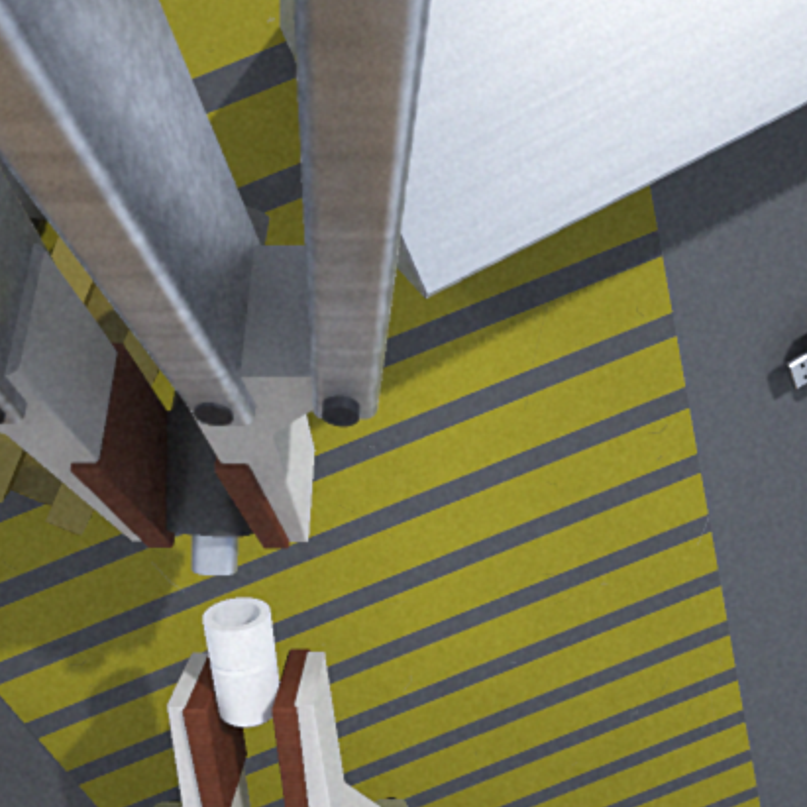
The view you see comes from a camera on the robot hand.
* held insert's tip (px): (214, 571)
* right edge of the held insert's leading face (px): (236, 571)
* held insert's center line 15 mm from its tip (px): (216, 488)
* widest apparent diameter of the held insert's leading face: 44 px
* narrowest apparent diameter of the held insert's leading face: 8 px
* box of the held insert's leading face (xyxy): [192, 567, 236, 575]
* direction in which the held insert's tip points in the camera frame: [-0.08, 0.98, 0.20]
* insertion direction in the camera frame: [-0.01, 0.87, 0.49]
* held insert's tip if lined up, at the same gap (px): (228, 558)
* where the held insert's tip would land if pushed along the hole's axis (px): (223, 628)
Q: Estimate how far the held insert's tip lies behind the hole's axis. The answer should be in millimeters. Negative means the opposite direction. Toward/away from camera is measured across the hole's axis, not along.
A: -4.5
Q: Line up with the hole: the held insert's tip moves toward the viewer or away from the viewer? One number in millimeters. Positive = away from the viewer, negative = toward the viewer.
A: +4.5
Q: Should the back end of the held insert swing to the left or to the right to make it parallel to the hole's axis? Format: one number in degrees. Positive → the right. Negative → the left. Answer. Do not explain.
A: -10
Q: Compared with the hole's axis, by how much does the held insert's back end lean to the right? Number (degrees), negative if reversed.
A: +10
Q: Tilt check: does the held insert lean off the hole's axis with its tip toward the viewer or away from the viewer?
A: toward
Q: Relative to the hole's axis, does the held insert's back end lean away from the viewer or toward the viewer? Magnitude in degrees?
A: away, 15°
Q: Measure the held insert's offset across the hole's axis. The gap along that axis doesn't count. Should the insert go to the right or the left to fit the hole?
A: It should go to the right.
